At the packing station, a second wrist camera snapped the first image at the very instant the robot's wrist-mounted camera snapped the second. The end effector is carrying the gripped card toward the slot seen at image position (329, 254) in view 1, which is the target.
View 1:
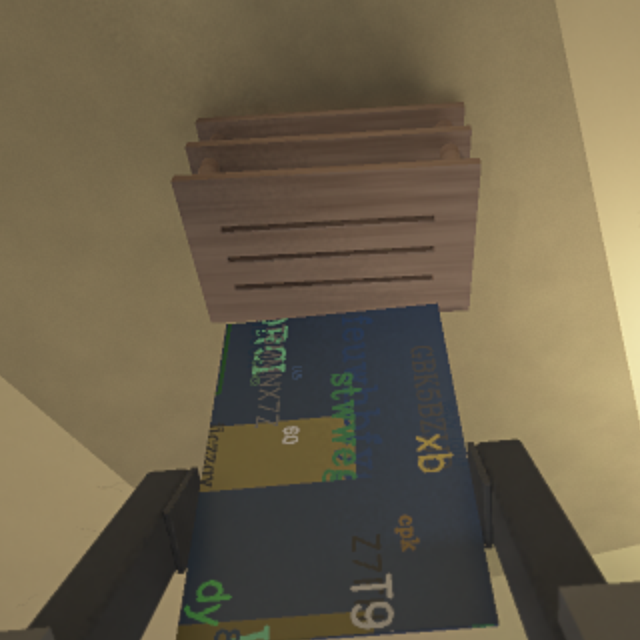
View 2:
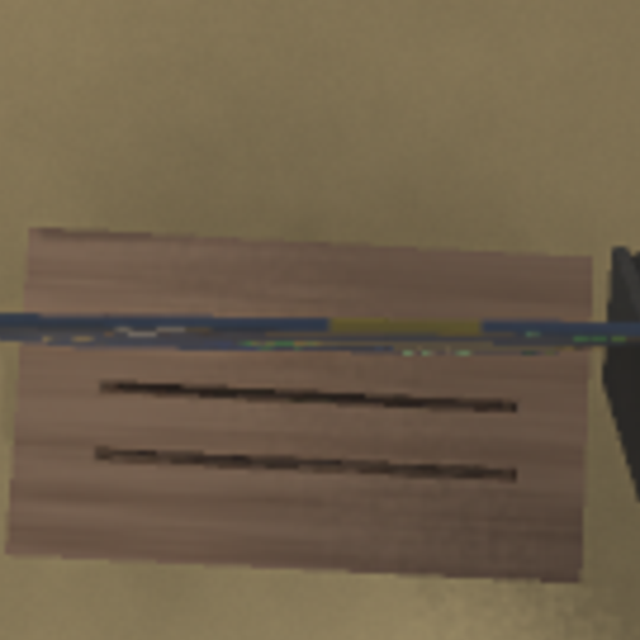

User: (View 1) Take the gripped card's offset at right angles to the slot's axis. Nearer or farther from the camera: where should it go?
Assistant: nearer

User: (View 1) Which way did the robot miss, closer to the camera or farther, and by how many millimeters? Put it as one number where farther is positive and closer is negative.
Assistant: +6.3 mm

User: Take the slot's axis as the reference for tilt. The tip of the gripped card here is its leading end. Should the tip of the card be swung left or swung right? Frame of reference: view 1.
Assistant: It should be swung right.

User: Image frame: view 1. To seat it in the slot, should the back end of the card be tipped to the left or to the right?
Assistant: left

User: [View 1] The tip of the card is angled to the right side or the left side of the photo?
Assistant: It is angled to the left side.

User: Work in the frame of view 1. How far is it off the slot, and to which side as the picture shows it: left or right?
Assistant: 1.1 mm to the right

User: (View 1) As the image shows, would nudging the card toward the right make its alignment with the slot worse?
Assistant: Yes

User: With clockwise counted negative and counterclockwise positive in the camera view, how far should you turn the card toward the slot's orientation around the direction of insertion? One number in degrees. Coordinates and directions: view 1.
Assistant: -2°

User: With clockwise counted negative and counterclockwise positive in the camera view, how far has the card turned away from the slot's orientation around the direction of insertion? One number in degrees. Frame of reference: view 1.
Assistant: +2°

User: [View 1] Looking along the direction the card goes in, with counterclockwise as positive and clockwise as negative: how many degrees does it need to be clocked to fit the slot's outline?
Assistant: -2°
